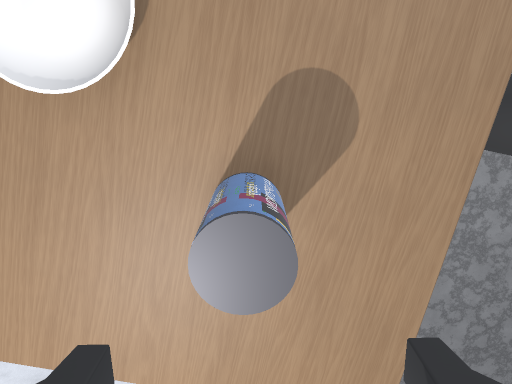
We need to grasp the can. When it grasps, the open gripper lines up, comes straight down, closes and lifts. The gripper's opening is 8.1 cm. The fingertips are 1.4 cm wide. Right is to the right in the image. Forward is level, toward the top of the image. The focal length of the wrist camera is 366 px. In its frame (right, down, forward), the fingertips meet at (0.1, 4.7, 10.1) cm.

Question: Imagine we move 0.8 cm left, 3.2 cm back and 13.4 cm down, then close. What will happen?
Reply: It's held firmly, and lifts cleanly.

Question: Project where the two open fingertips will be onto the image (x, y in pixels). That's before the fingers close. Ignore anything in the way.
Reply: (181, 262) and (305, 260)

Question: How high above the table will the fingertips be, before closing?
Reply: 10.3 cm

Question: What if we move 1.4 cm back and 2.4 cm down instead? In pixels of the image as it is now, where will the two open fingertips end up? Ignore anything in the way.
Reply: (142, 351) and (373, 346)

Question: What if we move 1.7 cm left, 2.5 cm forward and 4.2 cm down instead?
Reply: (102, 228) and (320, 223)

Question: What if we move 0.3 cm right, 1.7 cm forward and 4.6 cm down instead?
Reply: (159, 244) and (368, 240)

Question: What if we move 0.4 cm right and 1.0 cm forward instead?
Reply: (124, 335) and (424, 328)

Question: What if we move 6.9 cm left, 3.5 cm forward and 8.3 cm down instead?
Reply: (24, 178) and (196, 174)

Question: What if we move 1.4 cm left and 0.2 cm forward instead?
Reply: (61, 360) and (356, 354)
